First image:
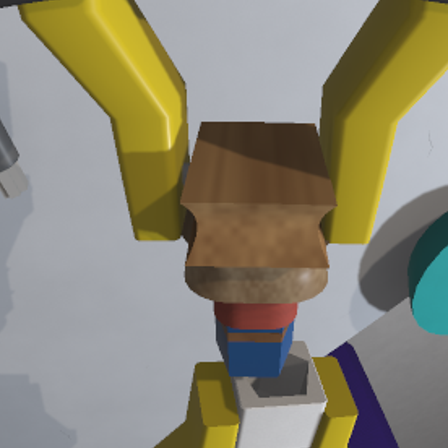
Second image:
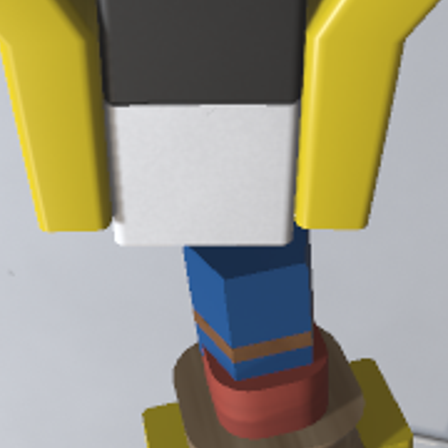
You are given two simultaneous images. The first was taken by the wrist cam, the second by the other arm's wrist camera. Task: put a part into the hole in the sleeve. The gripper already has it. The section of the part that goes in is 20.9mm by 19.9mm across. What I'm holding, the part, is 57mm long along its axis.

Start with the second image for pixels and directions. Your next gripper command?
Swing the part's rear end 7 deg left, pivoting on its tip. Roll it 11 deg counterclockwise, as seen from its rear end. Shift the part 7.4 mm left. Then guide it straight in.
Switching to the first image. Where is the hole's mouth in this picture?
[275, 371]
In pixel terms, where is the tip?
[254, 353]
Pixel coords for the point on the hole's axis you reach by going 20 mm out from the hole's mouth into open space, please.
[288, 319]
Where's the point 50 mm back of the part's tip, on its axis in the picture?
[257, 187]
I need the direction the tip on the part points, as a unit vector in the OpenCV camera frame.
[-0.01, 0.75, 0.67]
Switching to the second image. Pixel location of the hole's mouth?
[203, 198]
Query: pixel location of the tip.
[251, 240]
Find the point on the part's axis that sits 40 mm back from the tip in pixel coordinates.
[268, 416]
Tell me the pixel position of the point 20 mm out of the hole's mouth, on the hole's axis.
[204, 302]
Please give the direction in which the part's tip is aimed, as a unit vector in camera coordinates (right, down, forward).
[-0.12, -0.73, -0.67]
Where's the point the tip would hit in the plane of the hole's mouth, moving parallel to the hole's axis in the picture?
[252, 198]
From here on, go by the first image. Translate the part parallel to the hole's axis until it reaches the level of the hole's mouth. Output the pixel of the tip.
[250, 373]
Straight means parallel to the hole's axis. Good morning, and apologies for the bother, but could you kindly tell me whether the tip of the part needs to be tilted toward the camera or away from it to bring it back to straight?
Toward
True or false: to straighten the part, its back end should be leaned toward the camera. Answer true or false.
false
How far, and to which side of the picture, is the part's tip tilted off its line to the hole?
6° to the right
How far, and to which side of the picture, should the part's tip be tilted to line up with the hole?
6° to the left
